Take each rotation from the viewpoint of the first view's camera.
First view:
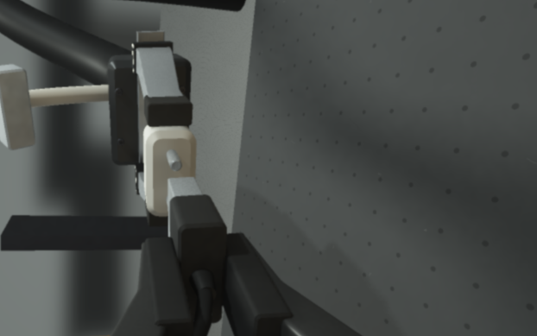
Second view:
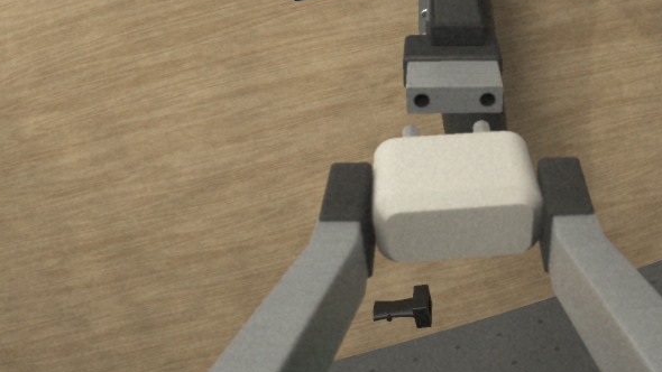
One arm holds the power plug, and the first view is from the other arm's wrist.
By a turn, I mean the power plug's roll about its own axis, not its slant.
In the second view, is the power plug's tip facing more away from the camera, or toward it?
away
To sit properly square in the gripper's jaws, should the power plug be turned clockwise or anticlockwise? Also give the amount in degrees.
0°
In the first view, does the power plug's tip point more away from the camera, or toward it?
toward
